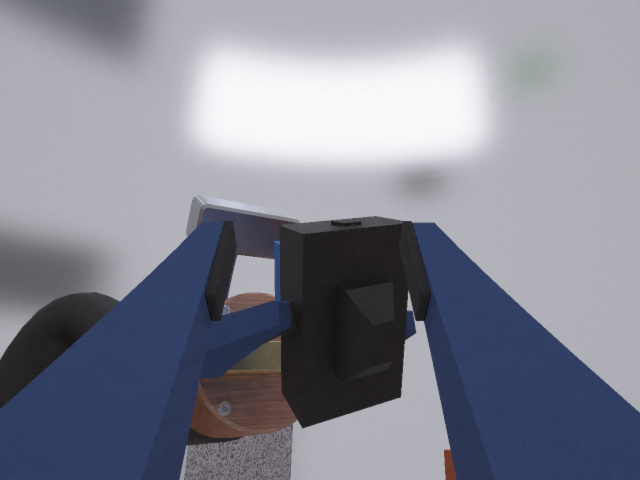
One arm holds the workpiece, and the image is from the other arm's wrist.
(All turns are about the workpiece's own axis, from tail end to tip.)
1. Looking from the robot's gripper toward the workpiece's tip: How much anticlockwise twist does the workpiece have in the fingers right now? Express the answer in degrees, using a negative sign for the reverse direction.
-14

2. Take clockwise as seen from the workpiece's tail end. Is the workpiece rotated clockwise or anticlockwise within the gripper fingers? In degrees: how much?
14 degrees clockwise

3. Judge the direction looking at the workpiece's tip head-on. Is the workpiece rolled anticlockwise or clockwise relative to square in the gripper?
anticlockwise
